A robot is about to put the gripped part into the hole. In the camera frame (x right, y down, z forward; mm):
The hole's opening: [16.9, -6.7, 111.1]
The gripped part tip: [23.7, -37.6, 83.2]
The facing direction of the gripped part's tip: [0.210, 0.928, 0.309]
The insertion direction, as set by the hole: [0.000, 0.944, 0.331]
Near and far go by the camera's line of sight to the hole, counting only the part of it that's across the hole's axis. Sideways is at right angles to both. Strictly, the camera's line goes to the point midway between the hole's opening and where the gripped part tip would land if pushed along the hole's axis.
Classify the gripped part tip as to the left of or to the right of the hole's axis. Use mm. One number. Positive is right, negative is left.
9.9

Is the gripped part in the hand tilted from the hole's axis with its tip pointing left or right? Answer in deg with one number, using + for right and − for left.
12

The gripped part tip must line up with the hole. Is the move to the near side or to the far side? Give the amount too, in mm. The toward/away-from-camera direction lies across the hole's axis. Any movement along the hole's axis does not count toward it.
far side, 14.4 mm
